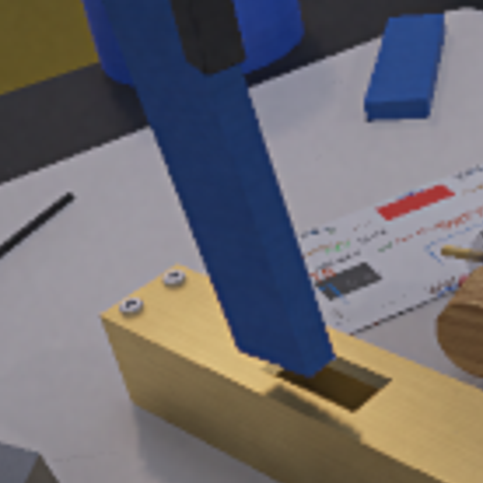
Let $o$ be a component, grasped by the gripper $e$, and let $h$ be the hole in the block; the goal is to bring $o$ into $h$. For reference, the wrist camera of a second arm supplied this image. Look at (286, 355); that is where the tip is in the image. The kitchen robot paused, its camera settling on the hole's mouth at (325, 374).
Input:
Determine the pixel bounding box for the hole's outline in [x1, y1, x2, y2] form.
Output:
[272, 346, 379, 404]
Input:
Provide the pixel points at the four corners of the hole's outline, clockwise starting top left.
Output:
(272, 367), (299, 346), (379, 382), (353, 404)
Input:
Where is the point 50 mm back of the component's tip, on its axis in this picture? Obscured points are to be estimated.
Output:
(202, 121)
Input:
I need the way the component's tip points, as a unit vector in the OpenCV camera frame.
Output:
[0.22, 0.82, 0.53]
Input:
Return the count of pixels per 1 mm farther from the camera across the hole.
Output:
3.0
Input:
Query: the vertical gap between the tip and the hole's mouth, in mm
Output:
8.7 mm
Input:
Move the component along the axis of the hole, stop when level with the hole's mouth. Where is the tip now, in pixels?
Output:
(294, 388)
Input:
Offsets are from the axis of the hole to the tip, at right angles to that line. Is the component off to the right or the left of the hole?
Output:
It's off to the left.
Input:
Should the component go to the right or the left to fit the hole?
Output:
It should go to the right.
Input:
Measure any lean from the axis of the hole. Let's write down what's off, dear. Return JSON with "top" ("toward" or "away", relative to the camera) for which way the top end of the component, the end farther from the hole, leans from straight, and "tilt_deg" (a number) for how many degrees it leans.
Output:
{"top": "away", "tilt_deg": 6.5}
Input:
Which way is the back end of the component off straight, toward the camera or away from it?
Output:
Away from the camera, by 6.5°.
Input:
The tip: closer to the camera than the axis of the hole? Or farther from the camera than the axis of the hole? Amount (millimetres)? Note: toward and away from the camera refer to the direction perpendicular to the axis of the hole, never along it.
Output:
Closer, 2.2 mm
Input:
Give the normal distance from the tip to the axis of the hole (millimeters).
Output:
7.1 mm
